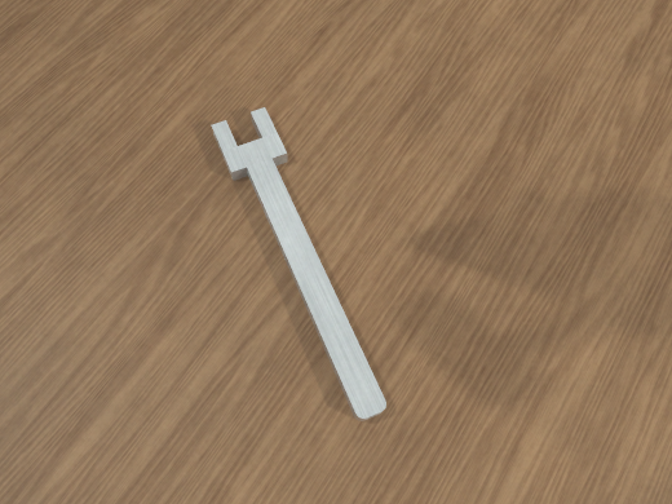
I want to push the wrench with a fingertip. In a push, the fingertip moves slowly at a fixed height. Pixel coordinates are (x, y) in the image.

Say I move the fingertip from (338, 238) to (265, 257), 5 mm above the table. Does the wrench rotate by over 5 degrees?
Yes.
